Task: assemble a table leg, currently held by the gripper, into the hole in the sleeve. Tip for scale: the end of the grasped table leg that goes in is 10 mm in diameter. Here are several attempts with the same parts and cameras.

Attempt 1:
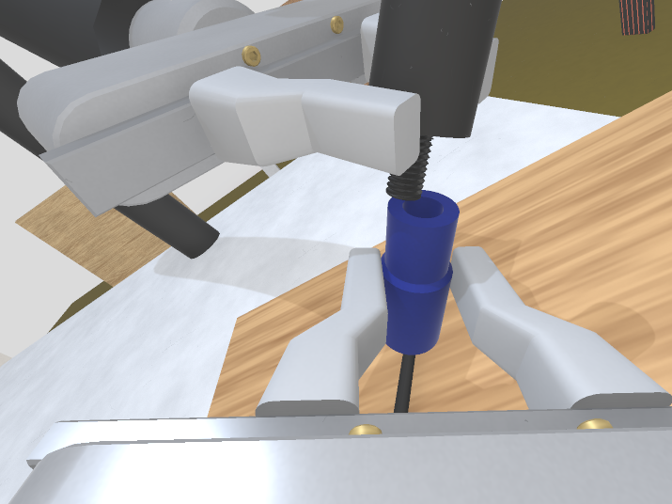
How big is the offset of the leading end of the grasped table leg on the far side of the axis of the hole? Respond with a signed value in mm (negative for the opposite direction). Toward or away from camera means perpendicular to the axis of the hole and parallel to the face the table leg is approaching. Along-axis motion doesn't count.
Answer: +3.4
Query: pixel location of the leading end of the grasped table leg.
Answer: (403, 194)
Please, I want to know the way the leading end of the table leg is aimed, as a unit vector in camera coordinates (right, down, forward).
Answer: [-0.12, 0.92, 0.38]

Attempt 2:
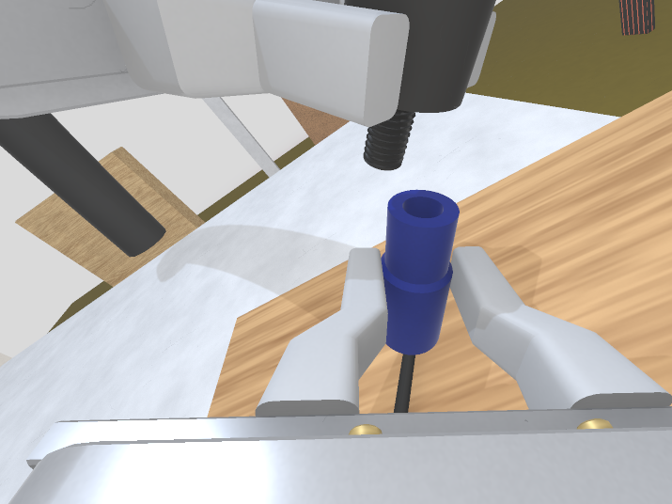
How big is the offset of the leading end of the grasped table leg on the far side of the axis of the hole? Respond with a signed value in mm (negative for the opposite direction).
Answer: +0.2
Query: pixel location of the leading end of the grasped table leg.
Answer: (382, 160)
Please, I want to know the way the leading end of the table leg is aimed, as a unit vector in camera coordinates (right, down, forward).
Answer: [-0.15, 0.76, 0.63]

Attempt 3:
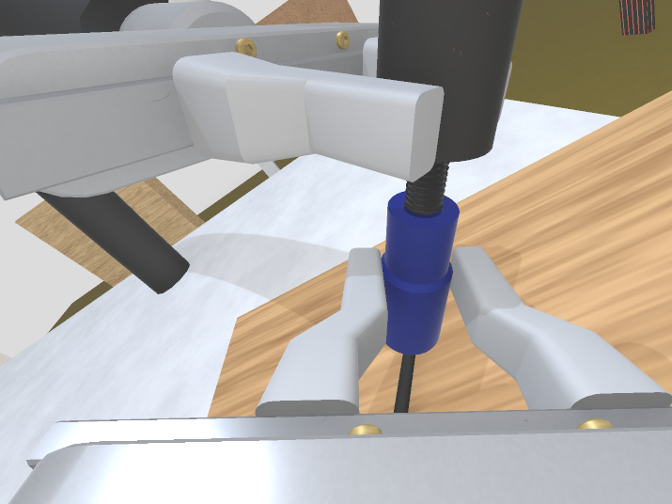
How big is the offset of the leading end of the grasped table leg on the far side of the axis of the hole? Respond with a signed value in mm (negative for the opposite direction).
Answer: 0.0
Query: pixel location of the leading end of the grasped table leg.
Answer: (423, 205)
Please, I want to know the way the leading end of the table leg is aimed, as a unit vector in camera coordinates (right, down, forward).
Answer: [0.01, 0.84, 0.54]

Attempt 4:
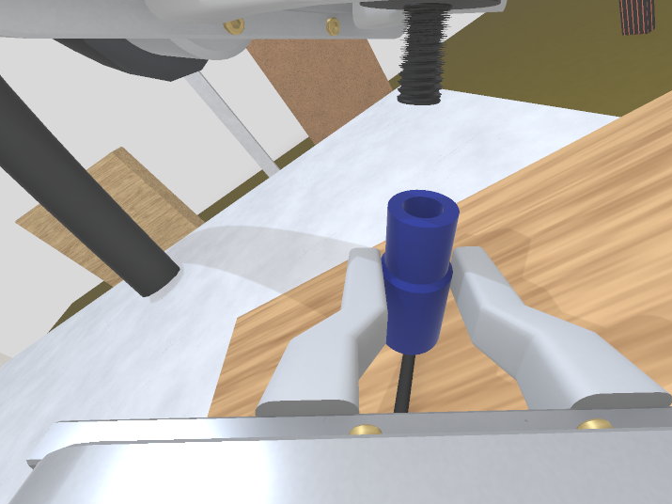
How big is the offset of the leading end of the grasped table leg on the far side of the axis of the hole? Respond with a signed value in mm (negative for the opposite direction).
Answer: +2.1
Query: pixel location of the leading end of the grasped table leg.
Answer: (418, 101)
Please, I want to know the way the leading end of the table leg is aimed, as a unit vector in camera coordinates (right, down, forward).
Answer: [-0.01, 0.87, 0.49]

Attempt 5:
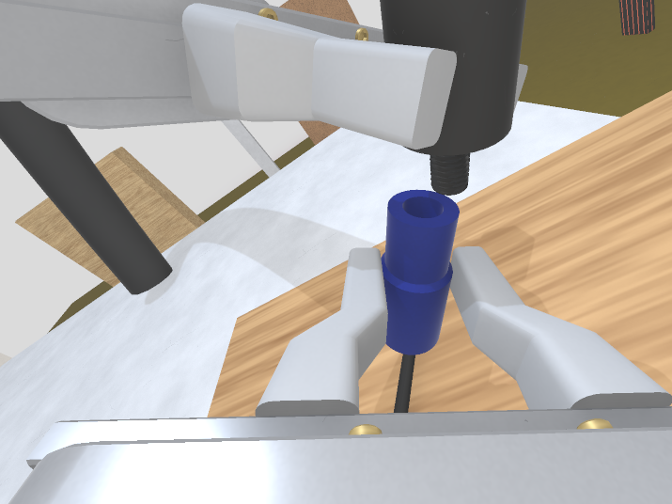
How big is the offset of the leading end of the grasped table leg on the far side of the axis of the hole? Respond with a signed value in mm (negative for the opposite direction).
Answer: +8.1
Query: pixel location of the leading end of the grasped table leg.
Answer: (449, 184)
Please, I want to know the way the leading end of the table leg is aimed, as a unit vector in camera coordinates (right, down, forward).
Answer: [0.19, 0.73, 0.65]

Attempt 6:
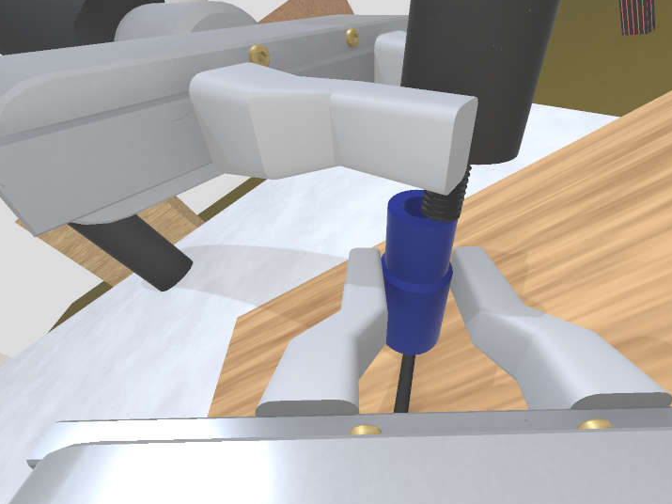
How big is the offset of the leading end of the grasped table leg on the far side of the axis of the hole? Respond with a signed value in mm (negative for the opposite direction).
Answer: -2.5
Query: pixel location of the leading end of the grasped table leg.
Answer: (440, 212)
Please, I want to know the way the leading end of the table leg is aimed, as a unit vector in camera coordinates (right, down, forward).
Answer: [-0.04, 0.87, 0.49]

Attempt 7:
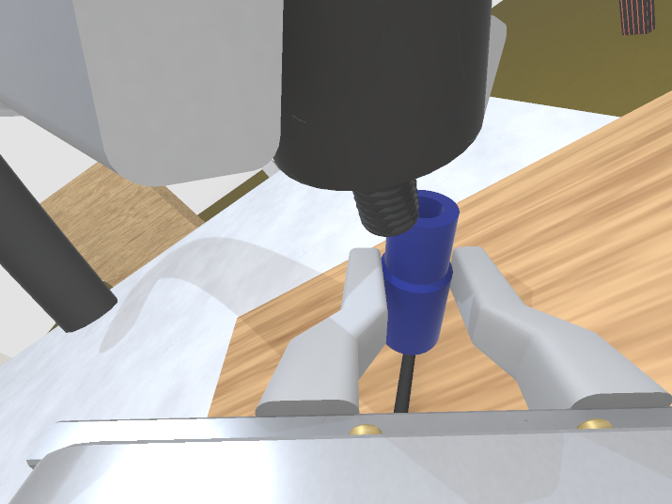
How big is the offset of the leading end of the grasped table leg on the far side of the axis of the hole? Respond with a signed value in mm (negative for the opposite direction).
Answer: -27.1
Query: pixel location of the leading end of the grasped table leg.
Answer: (389, 215)
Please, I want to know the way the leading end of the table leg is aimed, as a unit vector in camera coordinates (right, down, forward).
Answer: [0.19, 0.69, 0.70]

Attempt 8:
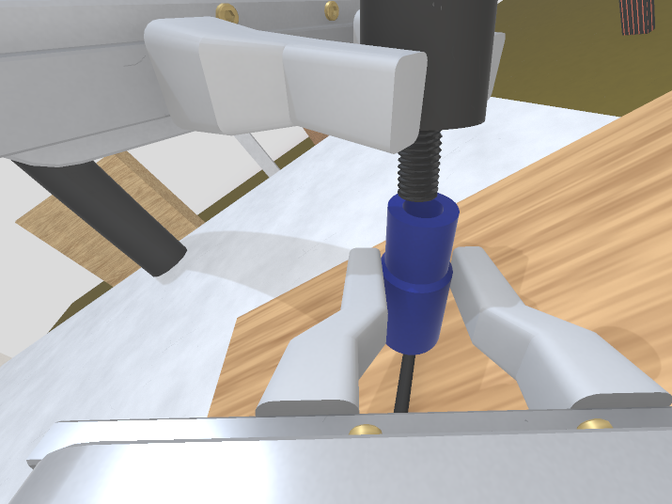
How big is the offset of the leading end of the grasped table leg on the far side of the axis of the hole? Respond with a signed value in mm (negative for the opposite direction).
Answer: -3.2
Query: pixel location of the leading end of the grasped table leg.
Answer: (417, 194)
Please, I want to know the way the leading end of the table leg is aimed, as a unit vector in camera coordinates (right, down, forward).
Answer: [0.03, 0.91, 0.42]
